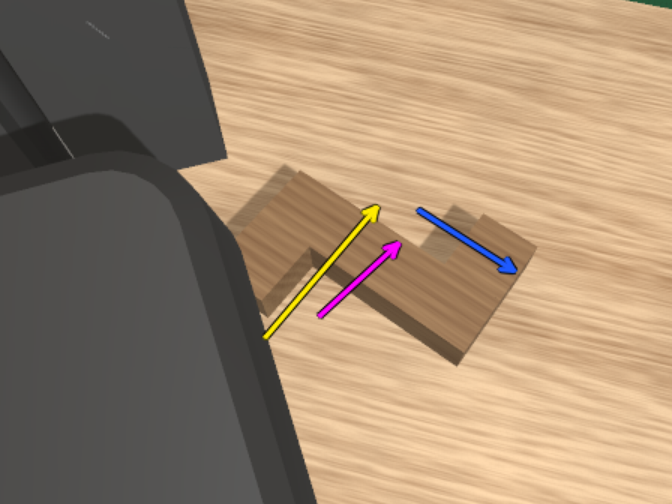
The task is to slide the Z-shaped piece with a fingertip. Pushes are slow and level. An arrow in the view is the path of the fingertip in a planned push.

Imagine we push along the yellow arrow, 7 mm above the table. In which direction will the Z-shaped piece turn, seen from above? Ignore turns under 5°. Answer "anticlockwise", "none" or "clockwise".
clockwise
